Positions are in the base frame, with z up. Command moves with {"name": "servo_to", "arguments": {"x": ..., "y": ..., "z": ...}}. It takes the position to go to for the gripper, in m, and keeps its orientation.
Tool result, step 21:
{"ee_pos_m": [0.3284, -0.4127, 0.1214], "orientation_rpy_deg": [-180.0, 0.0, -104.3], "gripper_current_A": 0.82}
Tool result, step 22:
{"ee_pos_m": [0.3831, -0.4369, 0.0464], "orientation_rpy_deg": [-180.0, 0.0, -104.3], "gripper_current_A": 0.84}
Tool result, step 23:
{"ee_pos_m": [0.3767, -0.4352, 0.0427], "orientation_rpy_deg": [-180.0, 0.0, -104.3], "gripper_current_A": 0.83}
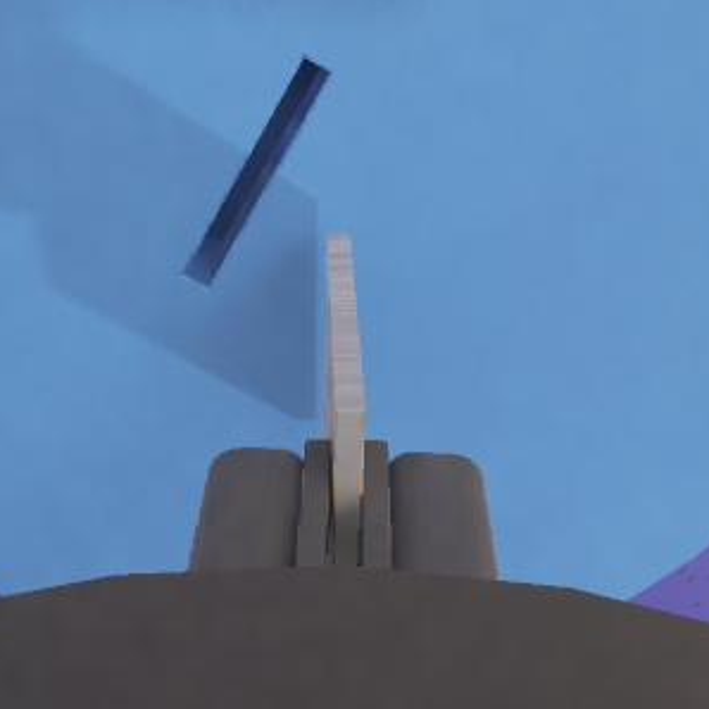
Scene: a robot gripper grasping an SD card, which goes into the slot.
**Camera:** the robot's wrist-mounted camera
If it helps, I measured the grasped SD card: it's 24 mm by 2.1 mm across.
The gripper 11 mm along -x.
{"name": "servo_to", "arguments": {"x": 0.3657, "y": -0.4352, "z": 0.0427}}
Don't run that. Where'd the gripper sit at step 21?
[0.3284, -0.4127, 0.1214]
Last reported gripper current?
0.83 A
